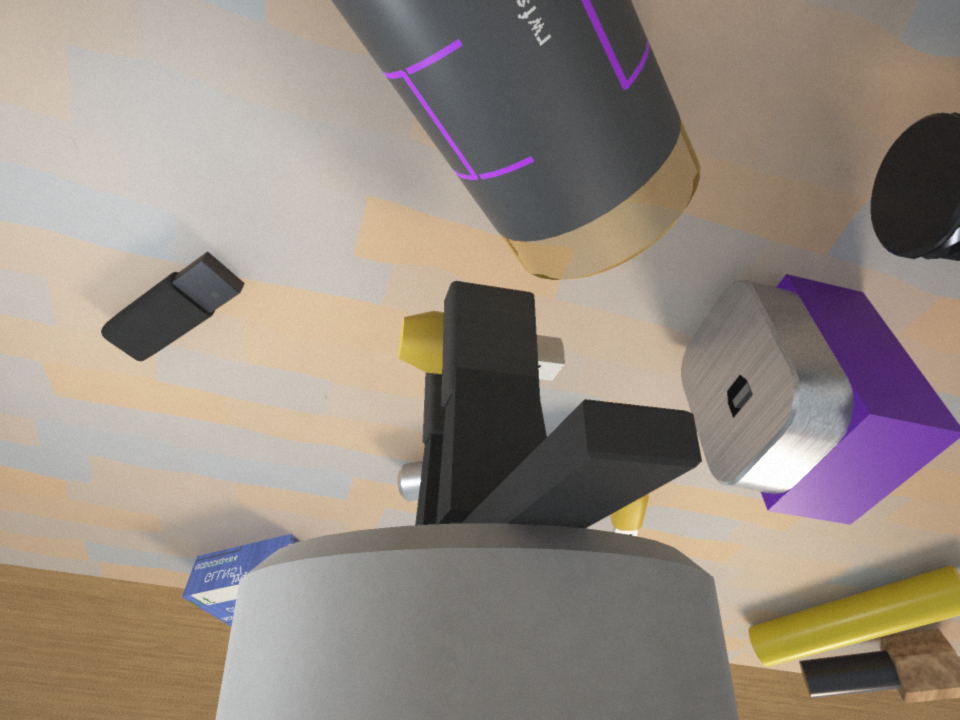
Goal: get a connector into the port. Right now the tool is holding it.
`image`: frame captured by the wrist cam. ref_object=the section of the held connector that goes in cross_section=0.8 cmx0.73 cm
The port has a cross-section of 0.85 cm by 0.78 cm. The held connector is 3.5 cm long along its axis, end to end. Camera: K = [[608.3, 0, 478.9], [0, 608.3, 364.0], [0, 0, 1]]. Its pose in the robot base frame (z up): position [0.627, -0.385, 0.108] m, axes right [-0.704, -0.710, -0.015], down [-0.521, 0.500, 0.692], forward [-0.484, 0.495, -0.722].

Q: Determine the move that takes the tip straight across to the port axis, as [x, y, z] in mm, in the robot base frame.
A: [0.0, 0.0, 0.1]
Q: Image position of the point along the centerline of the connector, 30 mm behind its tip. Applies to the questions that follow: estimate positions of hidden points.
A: (425, 341)
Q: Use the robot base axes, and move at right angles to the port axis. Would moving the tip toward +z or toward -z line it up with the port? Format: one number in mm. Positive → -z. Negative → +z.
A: 0
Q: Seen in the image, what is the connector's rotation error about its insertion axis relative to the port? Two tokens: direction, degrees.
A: clockwise 17
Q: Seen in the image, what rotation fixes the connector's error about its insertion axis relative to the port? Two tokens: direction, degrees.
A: anticlockwise 17
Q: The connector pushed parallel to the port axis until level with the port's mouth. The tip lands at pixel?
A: (737, 394)
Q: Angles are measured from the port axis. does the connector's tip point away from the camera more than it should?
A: yes
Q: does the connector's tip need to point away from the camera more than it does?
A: no
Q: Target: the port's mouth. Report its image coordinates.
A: (738, 394)
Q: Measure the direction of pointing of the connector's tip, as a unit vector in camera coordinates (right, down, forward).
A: [0.97, 0.12, 0.19]
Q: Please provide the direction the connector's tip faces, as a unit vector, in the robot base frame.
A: [-0.84, -0.54, -0.07]
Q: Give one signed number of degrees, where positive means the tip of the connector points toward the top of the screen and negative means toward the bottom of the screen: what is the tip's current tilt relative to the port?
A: 4
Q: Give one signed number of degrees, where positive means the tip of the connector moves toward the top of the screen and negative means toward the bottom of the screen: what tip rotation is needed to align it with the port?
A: -4
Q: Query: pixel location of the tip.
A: (558, 358)
